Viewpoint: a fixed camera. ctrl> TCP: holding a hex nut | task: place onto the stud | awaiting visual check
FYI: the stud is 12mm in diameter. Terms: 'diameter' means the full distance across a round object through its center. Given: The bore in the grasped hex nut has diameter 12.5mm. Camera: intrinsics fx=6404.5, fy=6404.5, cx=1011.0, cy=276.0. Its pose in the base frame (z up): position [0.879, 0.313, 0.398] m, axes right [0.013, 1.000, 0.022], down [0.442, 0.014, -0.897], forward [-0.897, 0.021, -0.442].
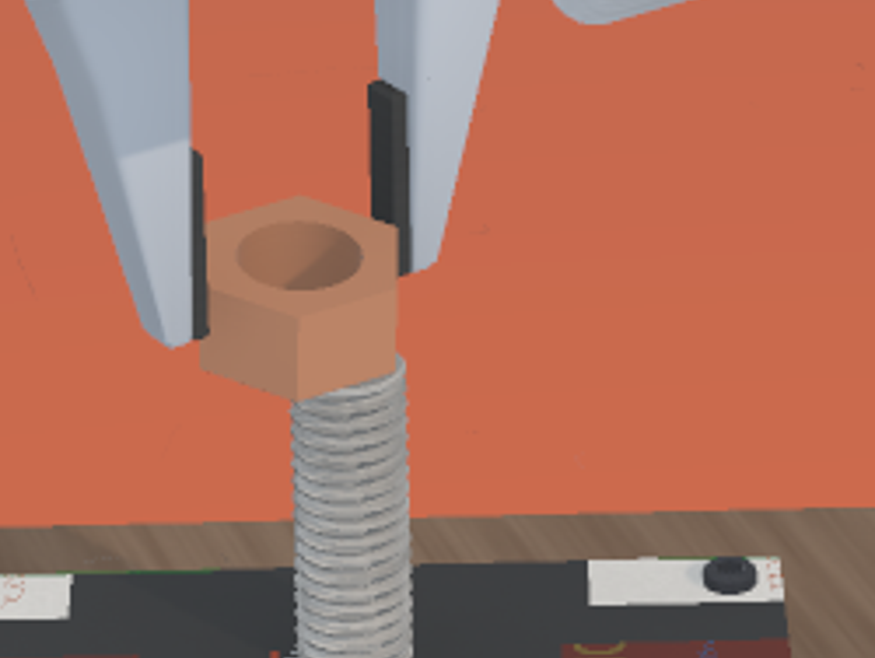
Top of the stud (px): x=347, y=363
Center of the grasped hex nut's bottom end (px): x=298, y=341
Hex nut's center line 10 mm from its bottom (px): x=299, y=257
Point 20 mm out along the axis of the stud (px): x=342, y=183
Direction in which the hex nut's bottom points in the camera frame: [-0.08, 0.83, 0.55]
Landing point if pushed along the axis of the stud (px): x=298, y=365
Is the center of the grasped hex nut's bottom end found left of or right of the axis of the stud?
Left
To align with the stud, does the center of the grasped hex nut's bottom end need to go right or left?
Right
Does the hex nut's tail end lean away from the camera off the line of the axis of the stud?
No
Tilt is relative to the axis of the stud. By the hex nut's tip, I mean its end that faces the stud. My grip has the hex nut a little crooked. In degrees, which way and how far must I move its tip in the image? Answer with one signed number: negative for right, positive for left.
-2°
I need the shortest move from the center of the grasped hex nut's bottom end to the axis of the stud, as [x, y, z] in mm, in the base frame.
[-0.5, 4.8, 0.0]
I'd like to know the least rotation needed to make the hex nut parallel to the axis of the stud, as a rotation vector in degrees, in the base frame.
[3, -7, 0]
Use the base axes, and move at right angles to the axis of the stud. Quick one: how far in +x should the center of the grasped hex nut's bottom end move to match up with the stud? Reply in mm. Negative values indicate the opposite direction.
0
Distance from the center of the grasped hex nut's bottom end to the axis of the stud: 5 mm
